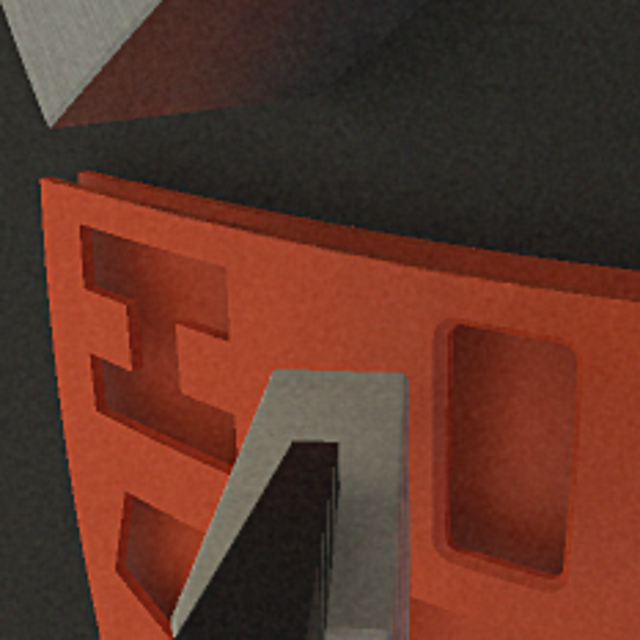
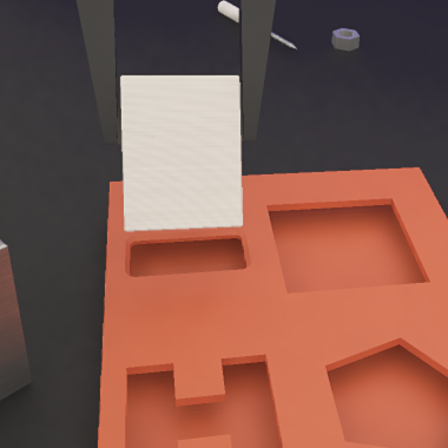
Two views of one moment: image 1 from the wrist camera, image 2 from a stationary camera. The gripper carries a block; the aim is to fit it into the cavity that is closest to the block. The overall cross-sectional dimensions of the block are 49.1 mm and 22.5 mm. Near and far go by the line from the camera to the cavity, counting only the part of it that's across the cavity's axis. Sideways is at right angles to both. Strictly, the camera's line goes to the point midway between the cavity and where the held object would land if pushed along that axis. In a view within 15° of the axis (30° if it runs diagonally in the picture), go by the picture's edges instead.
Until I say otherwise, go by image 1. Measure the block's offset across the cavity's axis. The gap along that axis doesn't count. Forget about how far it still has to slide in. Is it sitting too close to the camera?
No
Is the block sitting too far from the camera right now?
Yes
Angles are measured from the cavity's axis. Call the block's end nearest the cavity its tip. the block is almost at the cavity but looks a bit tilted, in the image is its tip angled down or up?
its tip is angled up.
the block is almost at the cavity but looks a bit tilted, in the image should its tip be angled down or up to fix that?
its tip should be angled down.
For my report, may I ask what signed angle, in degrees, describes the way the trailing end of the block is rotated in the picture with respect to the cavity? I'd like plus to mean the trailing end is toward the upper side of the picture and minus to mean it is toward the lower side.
-23.9°
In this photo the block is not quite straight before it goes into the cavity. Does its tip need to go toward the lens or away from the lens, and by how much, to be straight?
Toward the lens, 21.0°
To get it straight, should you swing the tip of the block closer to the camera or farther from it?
closer
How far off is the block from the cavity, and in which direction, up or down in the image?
13.7 mm up
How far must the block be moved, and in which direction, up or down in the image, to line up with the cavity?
13.7 mm down
